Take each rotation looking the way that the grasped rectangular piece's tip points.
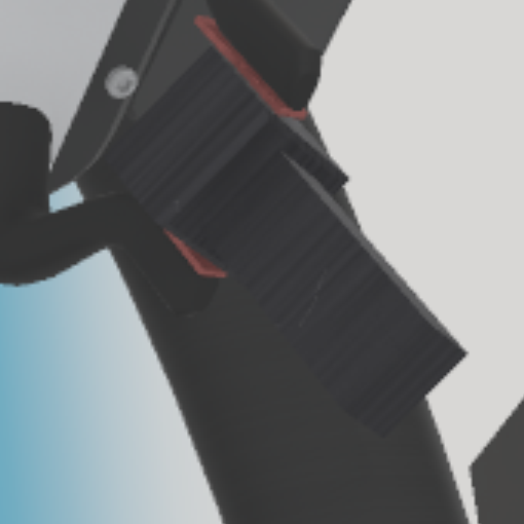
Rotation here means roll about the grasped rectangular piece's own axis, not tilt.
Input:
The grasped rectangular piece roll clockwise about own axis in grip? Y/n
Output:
No
